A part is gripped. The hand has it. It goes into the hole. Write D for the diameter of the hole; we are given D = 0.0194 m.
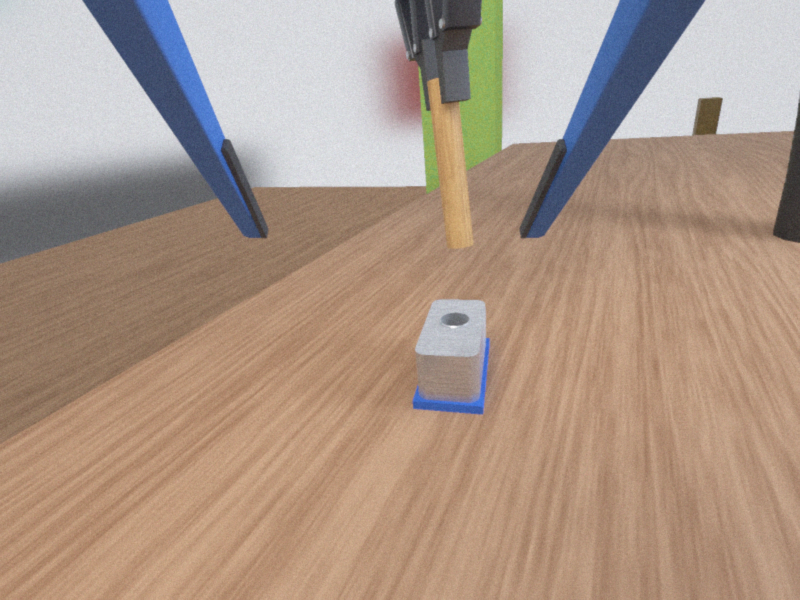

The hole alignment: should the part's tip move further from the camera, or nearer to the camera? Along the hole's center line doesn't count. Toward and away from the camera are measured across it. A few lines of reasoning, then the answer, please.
Lower end at (460,245), hole at (454,319)
Gap along the axis ≈ 45.5 mm
Pushed straight in, it lands at (462,306)
Its miss has a component of 12.5 px further from the camera
Scale that way ≈ 0.65 px/mm
Offset = 12.5 / 0.65 = 19.2 mm
So: Nearer
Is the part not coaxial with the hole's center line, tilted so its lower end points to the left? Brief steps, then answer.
Lower end at (460,245)
50 mm back along its center line: (451,169)
If it were straight, that would be at (457,169)
The difference has a component of 5.9 px to the left
At about 1.59 px/mm, that's 5.9 / 1.59 = 3.7 mm
Its top leans asin(3.7 / 50) = 4° that way, so its lower end points to the right
So: No
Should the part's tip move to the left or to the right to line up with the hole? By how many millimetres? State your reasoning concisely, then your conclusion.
Lower end at (460,245), hole at (454,319)
Gap along the axis ≈ 45.5 mm
Pushed straight in, it lands at (462,306)
Its miss has a component of 7.9 px to the right
Scale that way ≈ 1.45 px/mm
Offset = 7.9 / 1.45 = 5.4 mm
So: Left, 5.4 mm
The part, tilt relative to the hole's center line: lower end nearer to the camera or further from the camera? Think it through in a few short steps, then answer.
If it were straight, the part would be seen about 72° from end-on
It's seen about 80° from end-on
Its top leans 80 - 72 = 8° further from the camera, so its lower end points nearer to the camera
So: Nearer
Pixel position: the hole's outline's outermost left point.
(440,319)
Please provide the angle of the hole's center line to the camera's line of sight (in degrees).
62°
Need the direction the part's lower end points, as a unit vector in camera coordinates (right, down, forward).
[0.15, 0.95, 0.27]
